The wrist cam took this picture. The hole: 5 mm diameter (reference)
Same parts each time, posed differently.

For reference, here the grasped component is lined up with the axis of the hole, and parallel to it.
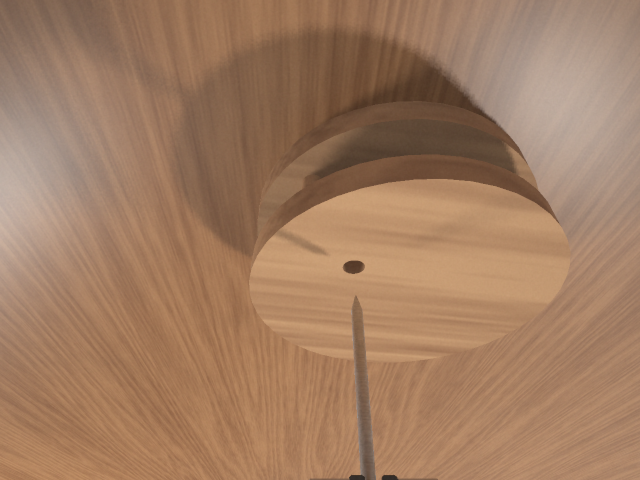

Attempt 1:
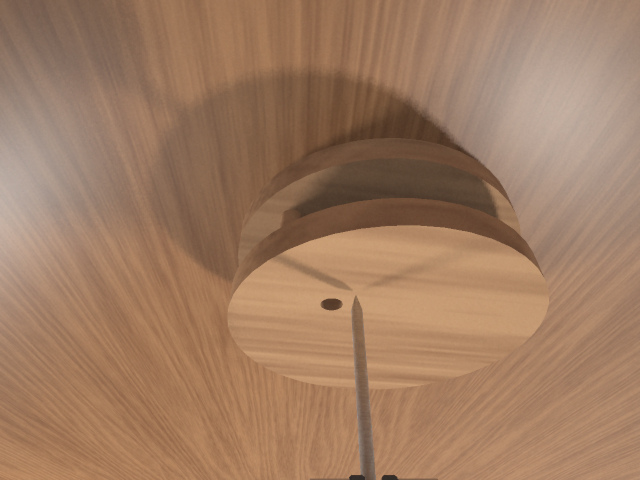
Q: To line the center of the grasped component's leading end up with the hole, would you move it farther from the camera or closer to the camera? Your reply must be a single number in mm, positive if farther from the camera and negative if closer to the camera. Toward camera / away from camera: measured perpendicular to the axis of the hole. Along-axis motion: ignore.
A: 4.6
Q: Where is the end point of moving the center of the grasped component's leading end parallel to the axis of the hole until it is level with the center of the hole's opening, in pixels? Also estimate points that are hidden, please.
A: (355, 291)
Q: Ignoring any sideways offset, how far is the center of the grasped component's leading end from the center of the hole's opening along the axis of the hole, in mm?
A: 1.0 mm

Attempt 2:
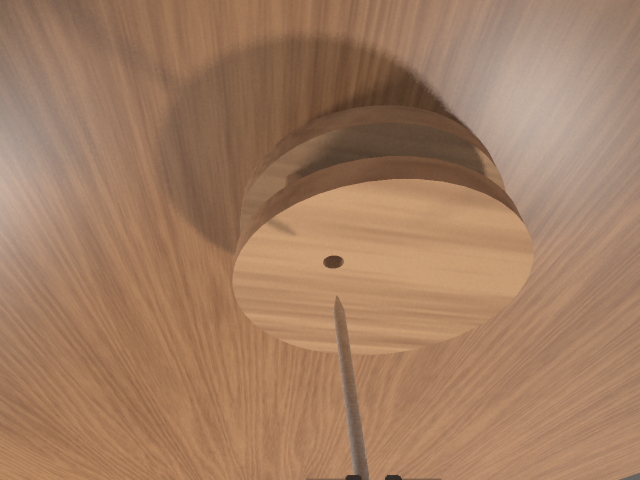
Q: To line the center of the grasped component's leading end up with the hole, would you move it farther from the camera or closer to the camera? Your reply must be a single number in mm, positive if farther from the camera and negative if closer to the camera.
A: 3.1
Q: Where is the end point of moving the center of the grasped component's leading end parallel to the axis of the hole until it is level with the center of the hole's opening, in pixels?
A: (334, 253)
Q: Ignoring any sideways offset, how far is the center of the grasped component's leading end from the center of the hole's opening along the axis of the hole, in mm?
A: 11.5 mm

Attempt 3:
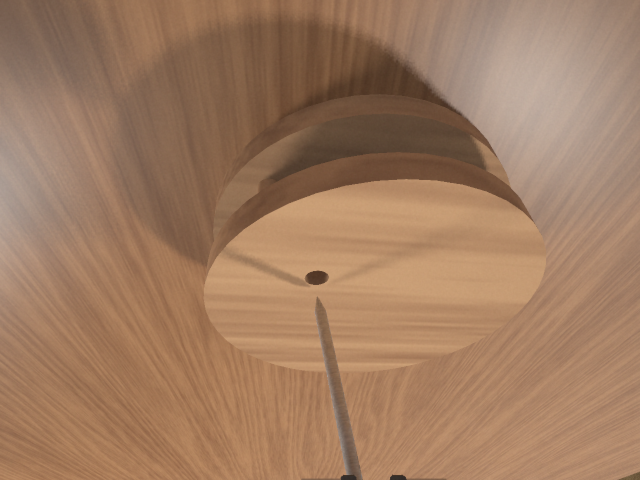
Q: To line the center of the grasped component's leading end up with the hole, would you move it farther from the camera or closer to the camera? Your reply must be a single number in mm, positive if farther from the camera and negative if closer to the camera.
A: -4.1
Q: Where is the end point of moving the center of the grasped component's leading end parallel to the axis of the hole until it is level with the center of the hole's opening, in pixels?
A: (316, 289)
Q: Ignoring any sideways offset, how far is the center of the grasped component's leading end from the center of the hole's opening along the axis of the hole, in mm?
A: 2.0 mm

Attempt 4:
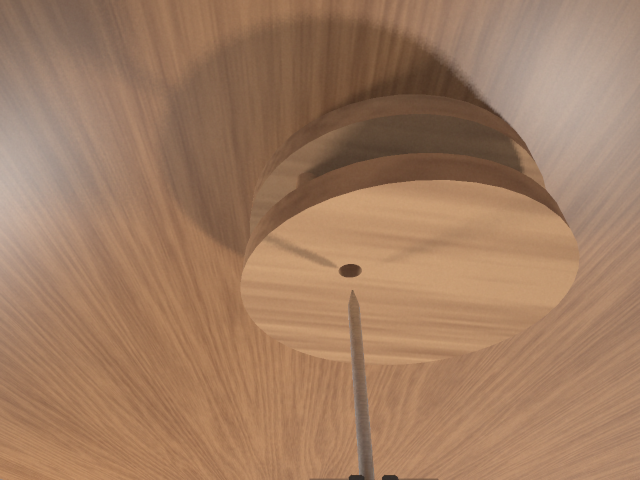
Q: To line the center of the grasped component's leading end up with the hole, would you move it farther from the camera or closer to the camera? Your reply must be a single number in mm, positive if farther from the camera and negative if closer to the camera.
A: -1.1
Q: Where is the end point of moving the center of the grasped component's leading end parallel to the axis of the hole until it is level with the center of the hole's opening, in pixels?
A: (351, 273)
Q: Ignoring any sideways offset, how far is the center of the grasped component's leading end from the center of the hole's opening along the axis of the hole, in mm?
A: 4.2 mm

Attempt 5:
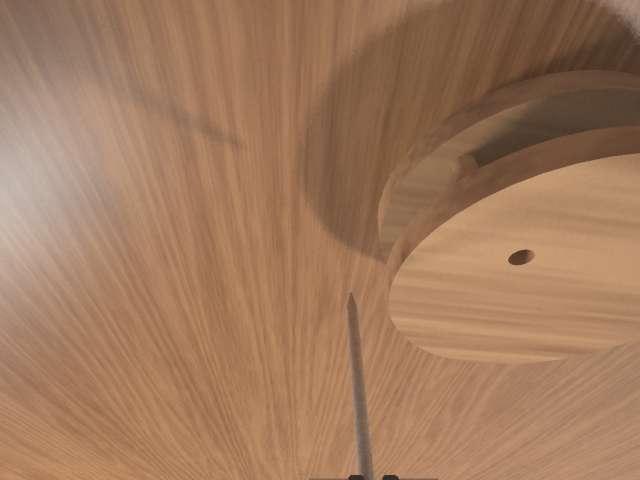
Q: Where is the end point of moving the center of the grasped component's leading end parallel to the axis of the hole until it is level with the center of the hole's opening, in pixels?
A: (350, 281)
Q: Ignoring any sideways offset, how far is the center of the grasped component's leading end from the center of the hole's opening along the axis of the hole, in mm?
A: 2.9 mm
